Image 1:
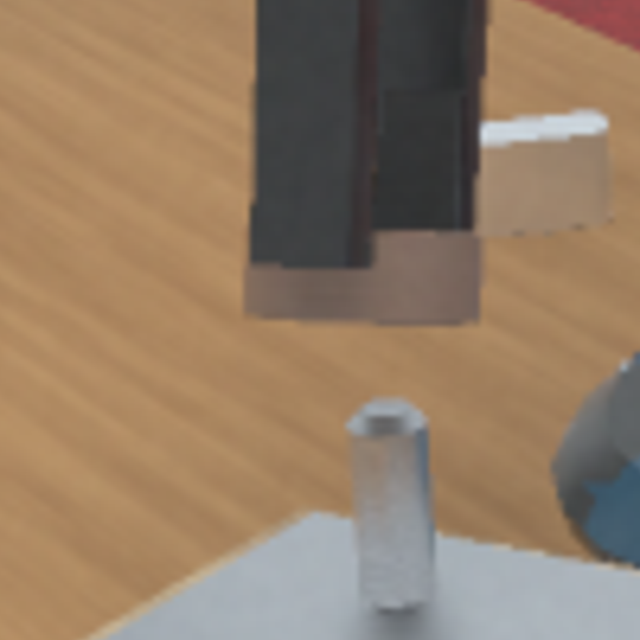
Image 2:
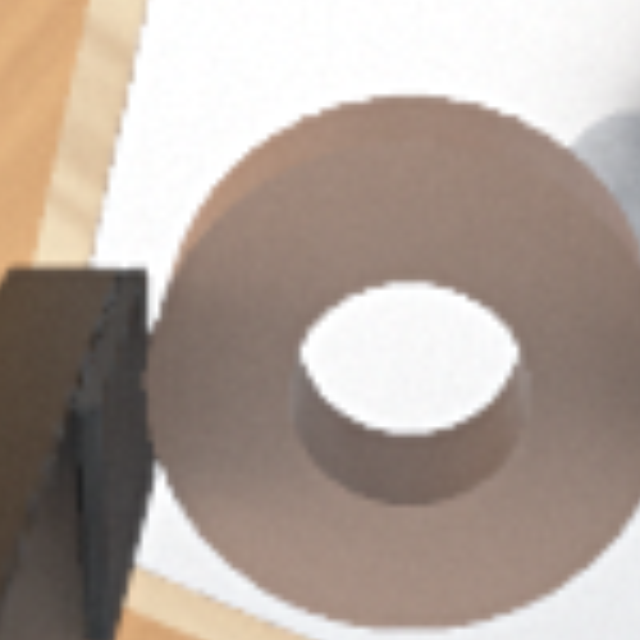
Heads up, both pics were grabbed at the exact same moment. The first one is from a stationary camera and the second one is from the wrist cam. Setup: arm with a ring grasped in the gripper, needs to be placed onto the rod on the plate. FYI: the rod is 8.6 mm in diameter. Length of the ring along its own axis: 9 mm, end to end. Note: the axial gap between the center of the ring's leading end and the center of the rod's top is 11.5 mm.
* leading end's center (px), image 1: (360, 319)
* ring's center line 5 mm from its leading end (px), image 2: (409, 366)
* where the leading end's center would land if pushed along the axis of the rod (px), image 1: (368, 421)
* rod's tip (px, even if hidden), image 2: (546, 278)
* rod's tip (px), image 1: (385, 407)
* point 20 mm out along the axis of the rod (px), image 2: (434, 408)
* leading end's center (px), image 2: (409, 330)
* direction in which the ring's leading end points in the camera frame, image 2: [0.00, -0.29, 0.96]
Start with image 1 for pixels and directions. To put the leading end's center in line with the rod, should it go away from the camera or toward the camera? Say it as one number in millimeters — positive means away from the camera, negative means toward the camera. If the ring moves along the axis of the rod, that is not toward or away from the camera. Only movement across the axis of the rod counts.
3.6
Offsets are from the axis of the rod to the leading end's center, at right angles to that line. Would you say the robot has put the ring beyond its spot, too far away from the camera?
No
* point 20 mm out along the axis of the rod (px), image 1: (372, 229)
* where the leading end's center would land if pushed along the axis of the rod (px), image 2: (475, 263)
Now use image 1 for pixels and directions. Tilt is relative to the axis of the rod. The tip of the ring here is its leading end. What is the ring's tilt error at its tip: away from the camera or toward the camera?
The tip is off by 17° toward the camera.
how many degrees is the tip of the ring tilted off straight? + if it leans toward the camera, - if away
+17°
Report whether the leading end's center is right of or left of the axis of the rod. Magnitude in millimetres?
left, 1.9 mm
